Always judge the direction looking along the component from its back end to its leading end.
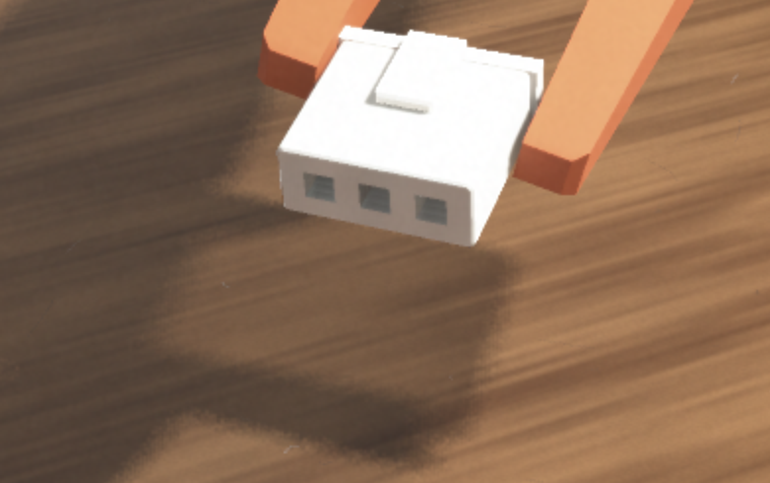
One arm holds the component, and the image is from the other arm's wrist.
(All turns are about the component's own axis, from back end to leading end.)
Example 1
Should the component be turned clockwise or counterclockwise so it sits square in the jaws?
counterclockwise
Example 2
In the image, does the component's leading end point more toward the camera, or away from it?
toward
